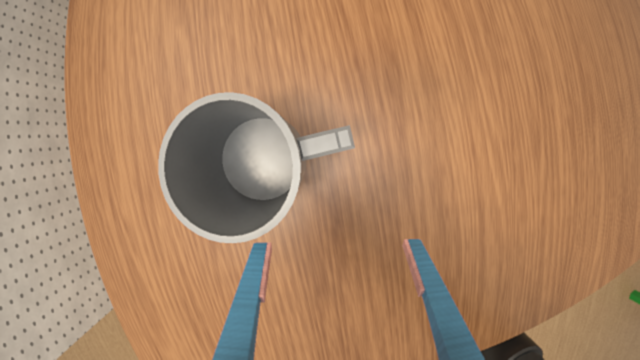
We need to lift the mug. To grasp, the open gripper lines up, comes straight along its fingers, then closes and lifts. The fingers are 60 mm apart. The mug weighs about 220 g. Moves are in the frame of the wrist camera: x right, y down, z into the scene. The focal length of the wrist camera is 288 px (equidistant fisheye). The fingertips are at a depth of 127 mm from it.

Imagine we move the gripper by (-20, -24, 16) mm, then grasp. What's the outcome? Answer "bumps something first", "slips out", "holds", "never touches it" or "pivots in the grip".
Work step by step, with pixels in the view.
Open fingertips: (237, 191) and (355, 190)
Their height above the table: 91 mm
Way in: clear.
The fingers overlap it by 12 mm from their tips.
Width at the pads: 6 mm
Once gripped, the pads press on it head-on.
Weight: about 220 g
Center of mass: (259, 159)
The pads can hold that.
Answer: holds
